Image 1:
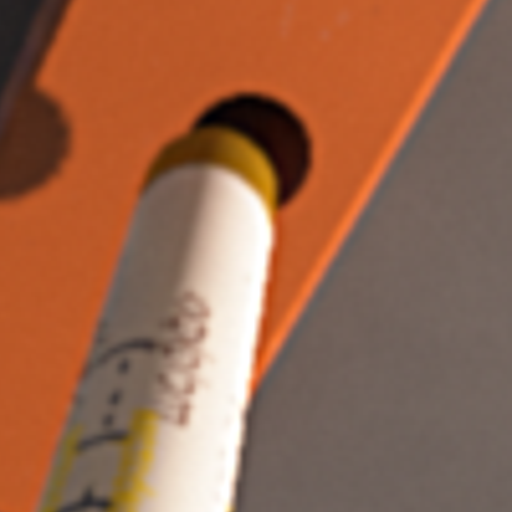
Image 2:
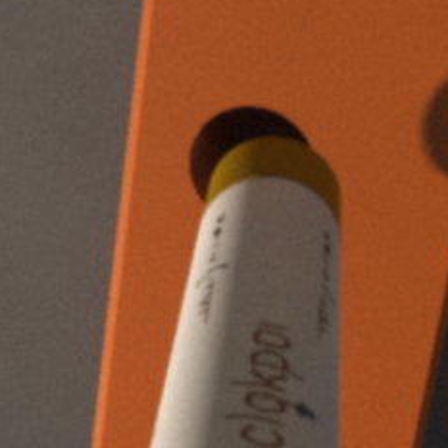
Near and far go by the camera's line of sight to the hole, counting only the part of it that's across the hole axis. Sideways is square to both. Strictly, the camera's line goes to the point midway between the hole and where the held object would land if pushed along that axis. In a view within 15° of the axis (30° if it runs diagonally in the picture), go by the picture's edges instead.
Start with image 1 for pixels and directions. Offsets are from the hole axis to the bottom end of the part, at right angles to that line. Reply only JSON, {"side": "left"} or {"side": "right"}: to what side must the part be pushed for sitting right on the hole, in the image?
{"side": "right"}
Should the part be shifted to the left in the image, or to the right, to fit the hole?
It should be shifted to the right.
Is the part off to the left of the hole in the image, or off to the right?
It's off to the left.
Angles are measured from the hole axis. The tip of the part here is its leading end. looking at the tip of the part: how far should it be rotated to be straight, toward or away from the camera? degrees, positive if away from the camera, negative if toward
-5°
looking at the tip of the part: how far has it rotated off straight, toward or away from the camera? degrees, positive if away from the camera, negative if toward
+5°
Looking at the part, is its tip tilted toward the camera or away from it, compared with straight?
away
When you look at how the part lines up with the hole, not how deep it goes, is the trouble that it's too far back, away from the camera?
No
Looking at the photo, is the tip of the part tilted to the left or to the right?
To the right.
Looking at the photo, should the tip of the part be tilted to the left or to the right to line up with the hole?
To the left.
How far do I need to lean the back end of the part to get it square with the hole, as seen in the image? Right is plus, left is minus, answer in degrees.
3°
